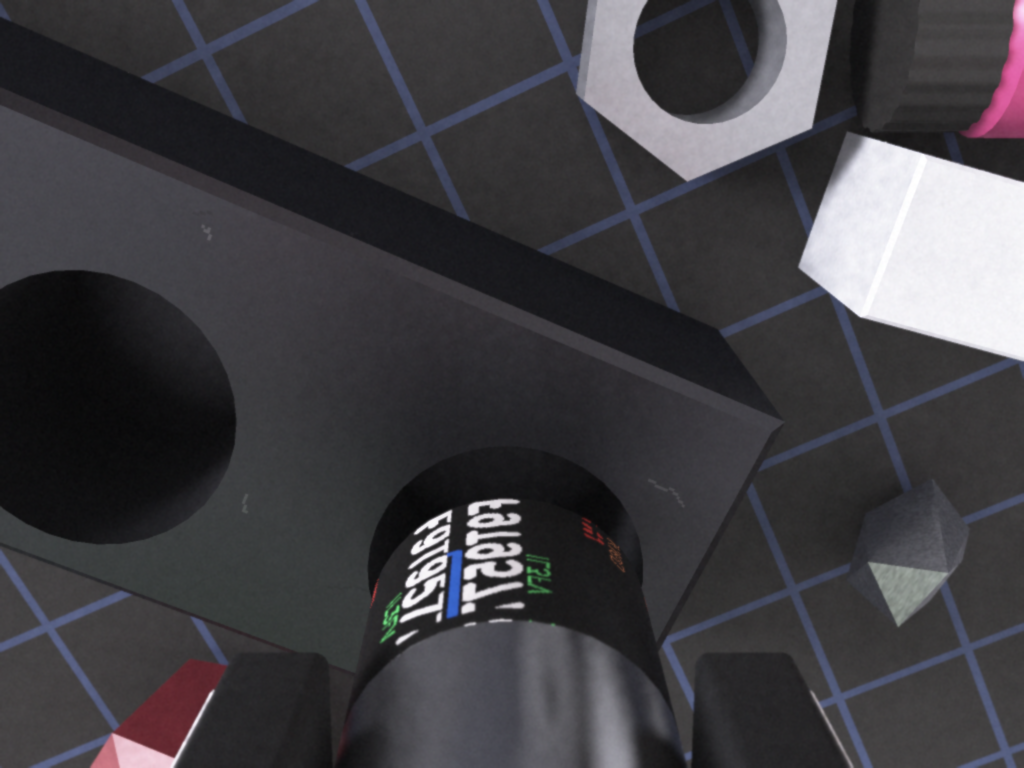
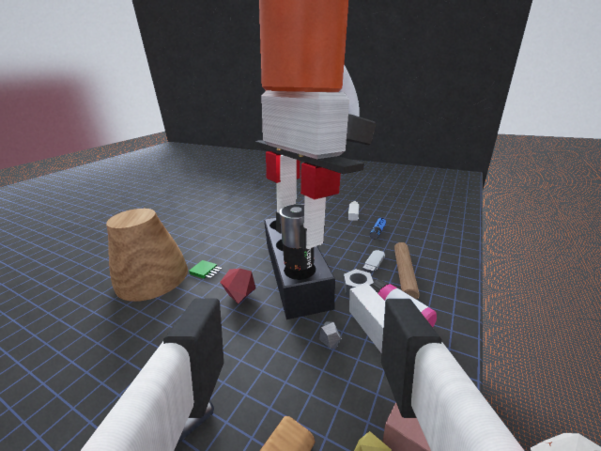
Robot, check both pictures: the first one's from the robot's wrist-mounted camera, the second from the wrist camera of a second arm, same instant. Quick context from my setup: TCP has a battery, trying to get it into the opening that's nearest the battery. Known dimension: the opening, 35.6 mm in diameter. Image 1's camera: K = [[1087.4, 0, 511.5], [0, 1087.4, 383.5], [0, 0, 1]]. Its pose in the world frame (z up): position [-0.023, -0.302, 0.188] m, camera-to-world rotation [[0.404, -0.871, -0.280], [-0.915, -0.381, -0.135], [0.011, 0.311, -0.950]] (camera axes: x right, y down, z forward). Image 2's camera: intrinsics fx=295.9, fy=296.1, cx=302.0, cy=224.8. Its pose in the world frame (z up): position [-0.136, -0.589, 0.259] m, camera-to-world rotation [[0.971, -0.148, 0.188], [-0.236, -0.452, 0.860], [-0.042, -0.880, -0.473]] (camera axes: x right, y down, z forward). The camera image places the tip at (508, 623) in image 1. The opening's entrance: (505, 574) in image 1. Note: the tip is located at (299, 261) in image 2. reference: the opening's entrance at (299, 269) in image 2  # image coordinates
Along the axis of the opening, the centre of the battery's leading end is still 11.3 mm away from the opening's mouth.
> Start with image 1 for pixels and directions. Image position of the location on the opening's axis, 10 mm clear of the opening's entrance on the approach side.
(506, 614)
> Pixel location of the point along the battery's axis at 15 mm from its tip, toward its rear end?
(509, 696)
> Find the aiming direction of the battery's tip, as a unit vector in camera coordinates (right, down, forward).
[-0.01, -0.31, 0.95]
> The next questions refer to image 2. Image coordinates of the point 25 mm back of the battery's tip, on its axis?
(298, 241)
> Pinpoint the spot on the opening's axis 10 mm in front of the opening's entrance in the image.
(299, 262)
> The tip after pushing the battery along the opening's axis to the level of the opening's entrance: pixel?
(299, 269)
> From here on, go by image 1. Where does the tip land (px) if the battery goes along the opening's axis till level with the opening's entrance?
(507, 578)
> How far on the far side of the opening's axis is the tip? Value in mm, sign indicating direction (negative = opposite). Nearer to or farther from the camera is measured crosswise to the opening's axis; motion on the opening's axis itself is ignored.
0
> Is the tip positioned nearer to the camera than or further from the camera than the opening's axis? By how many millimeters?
0 mm
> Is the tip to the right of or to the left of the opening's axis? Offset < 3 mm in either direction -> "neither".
neither
